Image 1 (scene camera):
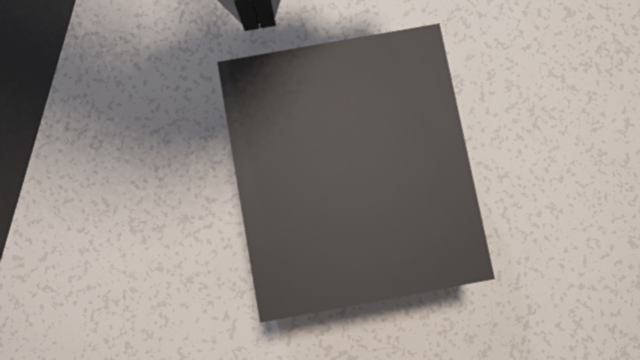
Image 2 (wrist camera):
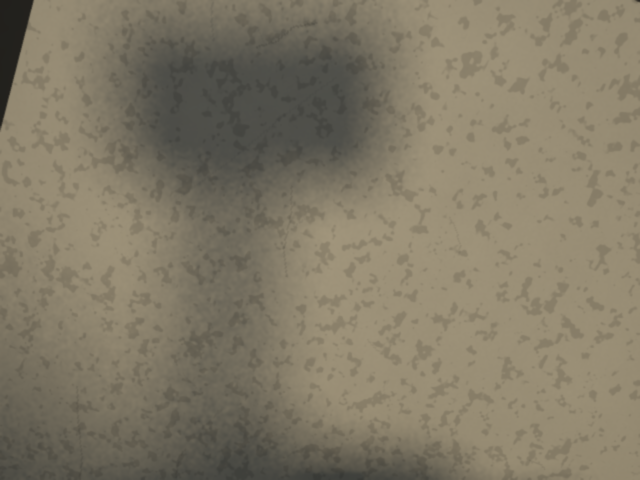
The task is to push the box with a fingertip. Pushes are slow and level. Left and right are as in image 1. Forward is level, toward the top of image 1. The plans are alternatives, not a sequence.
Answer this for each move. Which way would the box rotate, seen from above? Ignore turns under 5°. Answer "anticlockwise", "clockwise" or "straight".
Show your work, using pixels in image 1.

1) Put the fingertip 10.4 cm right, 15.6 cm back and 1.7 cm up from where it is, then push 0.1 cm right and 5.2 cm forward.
Center of mass: (349, 175)
Path: (474, 330) to (473, 217)
Looking along the push, its line passes 5.9 cm right of the center of mass.
Pushing on the right turns it counterclockwise.
Answer: anticlockwise

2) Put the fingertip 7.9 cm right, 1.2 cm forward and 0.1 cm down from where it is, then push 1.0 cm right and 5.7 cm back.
Center of mass: (349, 175)
Path: (408, 1) to (430, 106)
Looking along the push, its line passes 5.0 cm left of the center of mass.
Pushing on the left turns it clockwise.
Answer: clockwise
